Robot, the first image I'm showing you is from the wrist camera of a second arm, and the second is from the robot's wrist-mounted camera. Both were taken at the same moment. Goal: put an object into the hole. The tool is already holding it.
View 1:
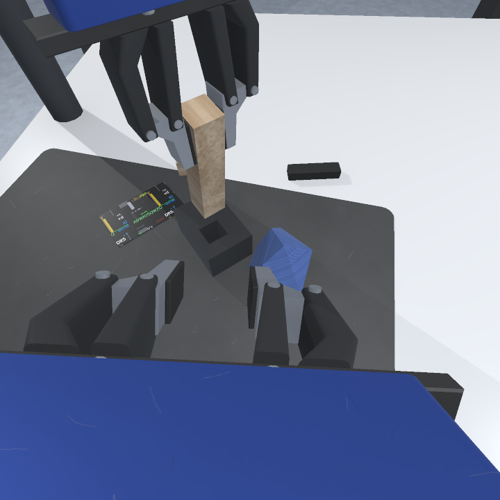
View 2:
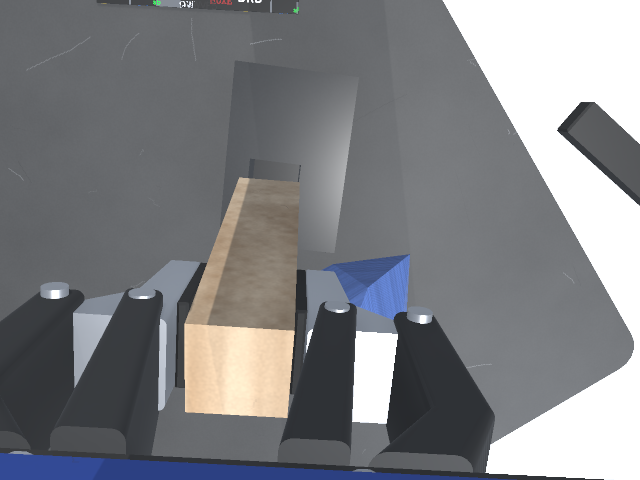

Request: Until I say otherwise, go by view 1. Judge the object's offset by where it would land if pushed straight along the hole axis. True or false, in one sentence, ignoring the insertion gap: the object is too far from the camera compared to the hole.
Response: False, it is not too far from the camera.
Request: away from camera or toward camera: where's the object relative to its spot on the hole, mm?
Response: toward camera, 0.9 mm
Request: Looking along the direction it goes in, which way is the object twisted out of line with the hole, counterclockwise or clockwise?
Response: It's twisted 3° counterclockwise out of line.
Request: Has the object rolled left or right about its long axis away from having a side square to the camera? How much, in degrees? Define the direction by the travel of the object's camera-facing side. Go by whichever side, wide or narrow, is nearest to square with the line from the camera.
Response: 29° right
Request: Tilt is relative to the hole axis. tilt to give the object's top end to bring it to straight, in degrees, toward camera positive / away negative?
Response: -8°
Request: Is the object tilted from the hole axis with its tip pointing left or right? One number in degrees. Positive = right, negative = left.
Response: -4
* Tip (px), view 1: (208, 204)
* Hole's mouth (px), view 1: (213, 231)
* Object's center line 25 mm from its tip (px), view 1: (206, 186)
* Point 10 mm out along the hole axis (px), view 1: (211, 225)
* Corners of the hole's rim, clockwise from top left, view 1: (198, 229), (216, 219), (227, 233), (209, 244)
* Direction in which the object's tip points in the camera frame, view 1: [-0.08, 0.42, 0.91]
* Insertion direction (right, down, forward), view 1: [0.01, 0.53, 0.85]
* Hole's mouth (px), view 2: (272, 186)
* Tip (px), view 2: (267, 208)
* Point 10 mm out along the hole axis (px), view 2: (271, 190)
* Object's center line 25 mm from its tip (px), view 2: (262, 236)
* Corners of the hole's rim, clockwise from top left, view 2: (249, 158), (300, 164), (294, 214), (244, 208)
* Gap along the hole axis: 40.0 mm
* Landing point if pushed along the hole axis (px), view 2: (273, 189)
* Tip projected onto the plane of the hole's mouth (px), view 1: (214, 232)
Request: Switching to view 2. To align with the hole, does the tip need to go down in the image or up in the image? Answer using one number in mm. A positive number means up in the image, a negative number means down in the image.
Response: 1.1
